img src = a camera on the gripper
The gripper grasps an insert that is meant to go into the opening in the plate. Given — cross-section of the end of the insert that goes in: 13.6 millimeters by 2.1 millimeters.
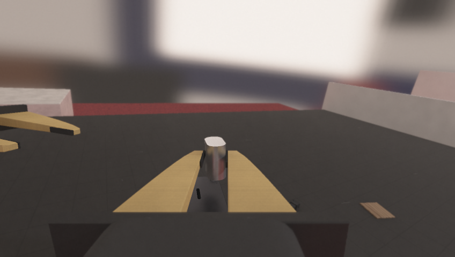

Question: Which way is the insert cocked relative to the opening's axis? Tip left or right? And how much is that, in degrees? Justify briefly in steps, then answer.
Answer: Tip at (215, 179)
30 mm back along its center line: (214, 145)
If it were straight, that would be at (219, 146)
The difference has a component of 4.2 px left
At about 1.28 px/mm, that's 4.2 / 1.28 = 3.3 mm
Its top leans asin(3.3 / 30) = 6° that way, so its tip points right
So: right, 6°
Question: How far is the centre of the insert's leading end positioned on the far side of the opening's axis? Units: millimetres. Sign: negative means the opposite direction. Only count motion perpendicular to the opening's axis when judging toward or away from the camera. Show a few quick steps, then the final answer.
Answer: Tip at (215, 179), opening at (198, 193)
Gap along the axis ≈ 10.2 mm
Pushed straight in, it lands at (214, 190)
Its miss has a component of 4.1 px to the far side
Scale that way ≈ 0.75 px/mm
Offset = 4.1 / 0.75 = 5.5 mm
So: 5.5
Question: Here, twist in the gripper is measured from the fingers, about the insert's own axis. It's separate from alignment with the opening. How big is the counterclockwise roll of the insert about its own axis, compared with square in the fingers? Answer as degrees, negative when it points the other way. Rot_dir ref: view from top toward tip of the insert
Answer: 13
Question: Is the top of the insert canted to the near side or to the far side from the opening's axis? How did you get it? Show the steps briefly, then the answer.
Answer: If it were straight, the insert would be seen about 57° from end-on
It's seen about 63° from end-on
Its top leans 63 - 57 = 6° to the far side, so its tip points to the near side
So: far side
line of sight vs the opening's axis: 54°
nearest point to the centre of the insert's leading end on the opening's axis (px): (199, 182)
